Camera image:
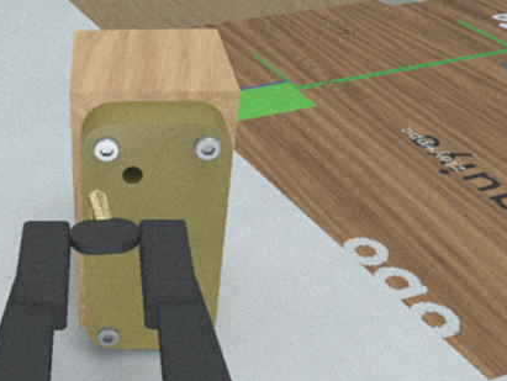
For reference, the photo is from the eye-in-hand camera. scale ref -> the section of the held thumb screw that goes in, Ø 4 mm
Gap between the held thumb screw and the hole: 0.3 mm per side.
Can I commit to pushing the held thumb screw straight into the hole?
No. Tilt the held thumb screw's back end 6 degrees left and 7 degrees to the far side, pivoting on its tip. Shift the held thumb screw 7.7 mm right and 3.3 mm to the near side. Then push it straight in.
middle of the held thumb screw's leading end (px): [97, 198]
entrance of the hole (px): [132, 175]
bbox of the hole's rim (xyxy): [122, 166, 143, 183]
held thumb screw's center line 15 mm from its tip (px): [104, 235]
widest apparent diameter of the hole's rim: 21 px
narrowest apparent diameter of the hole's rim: 17 px
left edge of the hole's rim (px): [122, 175]
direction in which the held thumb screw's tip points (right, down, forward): [-0.11, -0.40, 0.91]
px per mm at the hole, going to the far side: 3.8
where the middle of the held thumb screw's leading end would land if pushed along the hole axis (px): [97, 188]
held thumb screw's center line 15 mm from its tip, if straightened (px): [96, 244]
